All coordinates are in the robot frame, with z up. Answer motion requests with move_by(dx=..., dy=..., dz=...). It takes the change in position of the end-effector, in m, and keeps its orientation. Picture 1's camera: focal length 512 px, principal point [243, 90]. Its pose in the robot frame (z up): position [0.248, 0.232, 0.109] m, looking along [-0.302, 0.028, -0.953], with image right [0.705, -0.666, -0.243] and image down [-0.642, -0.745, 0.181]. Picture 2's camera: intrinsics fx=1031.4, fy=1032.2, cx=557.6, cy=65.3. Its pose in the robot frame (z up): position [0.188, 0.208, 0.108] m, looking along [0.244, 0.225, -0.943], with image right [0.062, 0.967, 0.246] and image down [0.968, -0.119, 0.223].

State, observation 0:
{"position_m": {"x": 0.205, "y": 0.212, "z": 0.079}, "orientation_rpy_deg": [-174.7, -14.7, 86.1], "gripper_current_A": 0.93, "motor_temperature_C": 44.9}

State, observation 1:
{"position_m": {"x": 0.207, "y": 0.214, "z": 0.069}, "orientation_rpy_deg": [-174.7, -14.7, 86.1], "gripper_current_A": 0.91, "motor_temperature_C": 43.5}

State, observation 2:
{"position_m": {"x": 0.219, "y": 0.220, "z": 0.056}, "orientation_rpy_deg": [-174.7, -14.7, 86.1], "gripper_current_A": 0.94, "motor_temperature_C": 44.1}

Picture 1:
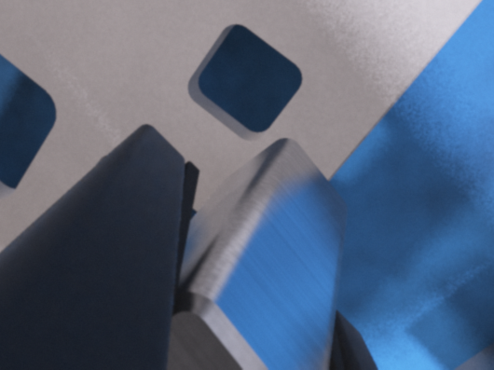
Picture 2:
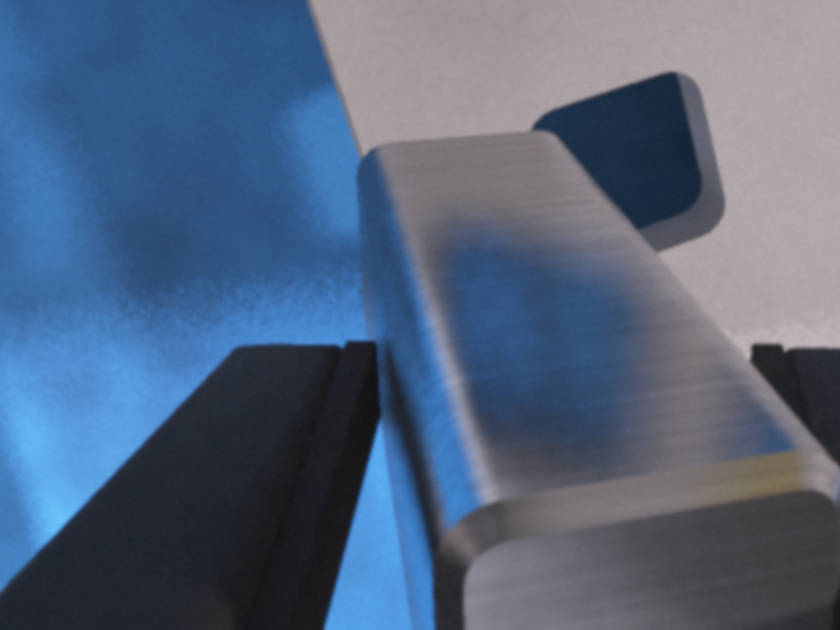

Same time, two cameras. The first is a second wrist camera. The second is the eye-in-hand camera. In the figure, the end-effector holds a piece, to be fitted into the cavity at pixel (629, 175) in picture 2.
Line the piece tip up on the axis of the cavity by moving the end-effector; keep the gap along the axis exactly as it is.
move_by(dx=0.003, dy=0.018, dz=0.000)
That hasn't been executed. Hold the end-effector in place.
move_by(dx=0.000, dy=0.000, dz=0.000)
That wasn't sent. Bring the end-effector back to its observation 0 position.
move_by(dx=-0.014, dy=-0.008, dz=0.023)
